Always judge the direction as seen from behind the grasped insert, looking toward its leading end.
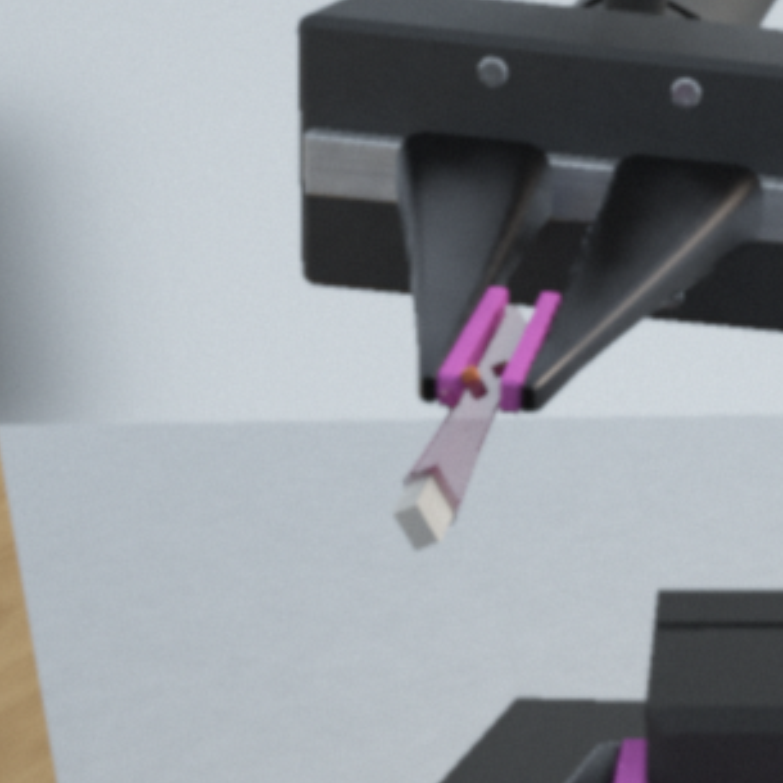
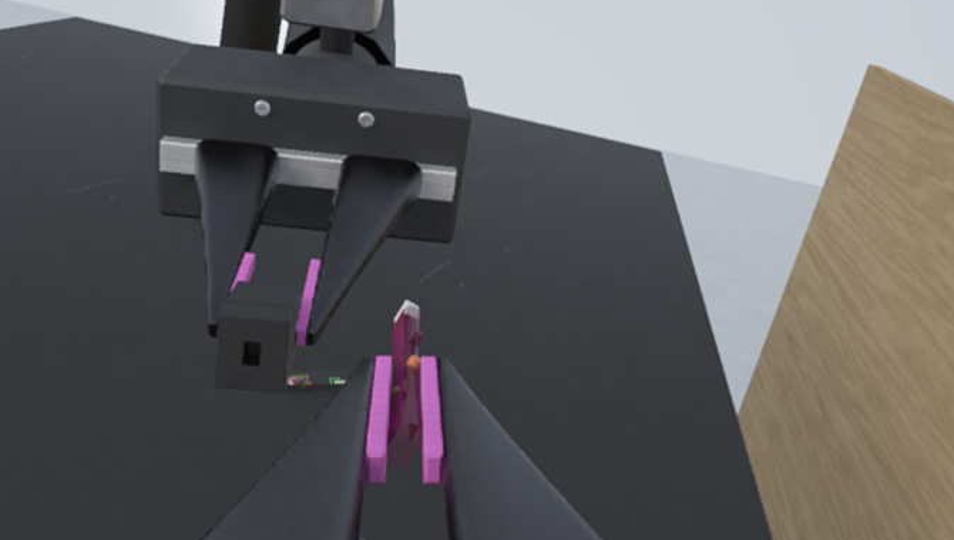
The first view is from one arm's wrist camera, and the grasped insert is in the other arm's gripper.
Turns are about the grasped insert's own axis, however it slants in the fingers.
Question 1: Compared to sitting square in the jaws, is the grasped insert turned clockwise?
Yes

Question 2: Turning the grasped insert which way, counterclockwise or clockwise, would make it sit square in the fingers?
Counterclockwise
